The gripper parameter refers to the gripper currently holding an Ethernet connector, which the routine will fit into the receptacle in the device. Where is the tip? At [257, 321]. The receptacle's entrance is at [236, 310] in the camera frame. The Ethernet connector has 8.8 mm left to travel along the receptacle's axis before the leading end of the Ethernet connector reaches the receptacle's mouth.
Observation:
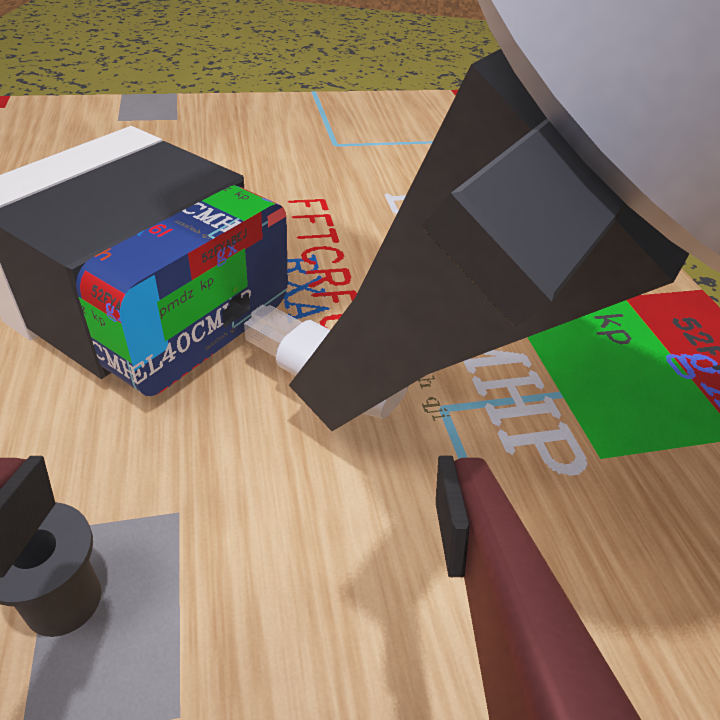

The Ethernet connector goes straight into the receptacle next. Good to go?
Yes. It's lined up and straight, so slide it straight in.
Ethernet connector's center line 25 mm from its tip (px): [320, 357]
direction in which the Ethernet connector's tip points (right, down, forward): [-0.81, -0.44, 0.38]
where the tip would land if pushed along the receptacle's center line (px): [236, 310]
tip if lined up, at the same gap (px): [257, 322]
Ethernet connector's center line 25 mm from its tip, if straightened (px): [320, 357]
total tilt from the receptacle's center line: 0°
